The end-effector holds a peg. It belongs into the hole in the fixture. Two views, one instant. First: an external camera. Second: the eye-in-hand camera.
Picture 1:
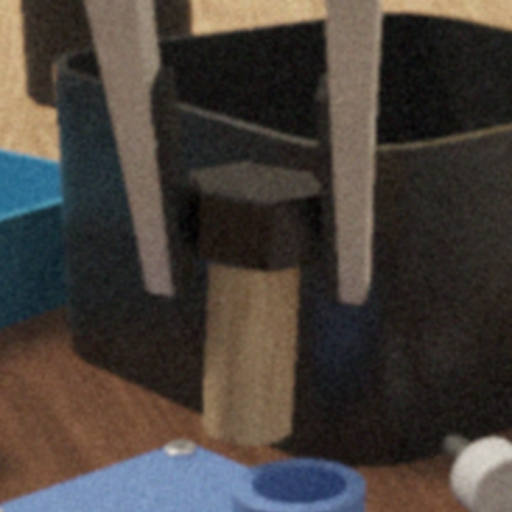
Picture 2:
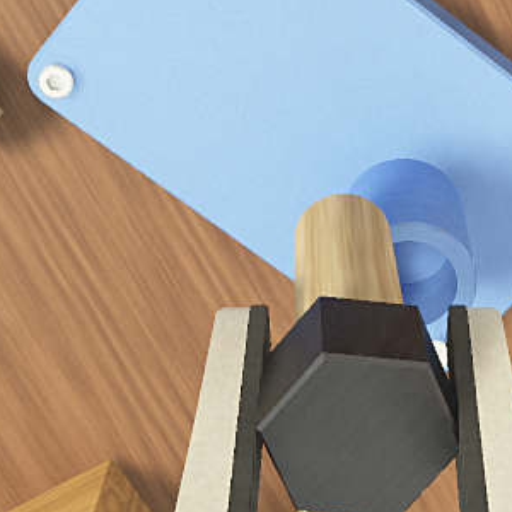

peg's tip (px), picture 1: (247, 427)
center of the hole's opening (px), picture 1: (299, 484)
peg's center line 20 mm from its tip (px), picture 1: (252, 315)
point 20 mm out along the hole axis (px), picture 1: (297, 369)
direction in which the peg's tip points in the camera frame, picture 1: [-0.12, 0.92, 0.38]
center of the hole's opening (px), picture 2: (408, 285)
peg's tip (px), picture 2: (342, 237)
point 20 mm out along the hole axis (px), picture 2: (415, 367)
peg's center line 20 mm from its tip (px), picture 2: (350, 317)
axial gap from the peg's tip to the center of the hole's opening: 5 mm
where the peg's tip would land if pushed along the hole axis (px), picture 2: (342, 220)
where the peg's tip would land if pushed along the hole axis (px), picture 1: (247, 454)
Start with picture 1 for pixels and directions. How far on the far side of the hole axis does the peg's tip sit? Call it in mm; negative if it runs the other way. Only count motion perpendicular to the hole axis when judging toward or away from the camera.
+13
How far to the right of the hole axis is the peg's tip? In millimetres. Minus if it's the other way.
-8
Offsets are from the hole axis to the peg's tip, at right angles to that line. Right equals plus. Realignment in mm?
8 mm
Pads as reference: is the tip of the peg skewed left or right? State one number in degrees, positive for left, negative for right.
+4
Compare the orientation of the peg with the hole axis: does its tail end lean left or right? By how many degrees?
4° right
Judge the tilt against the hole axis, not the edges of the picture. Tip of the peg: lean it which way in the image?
Right
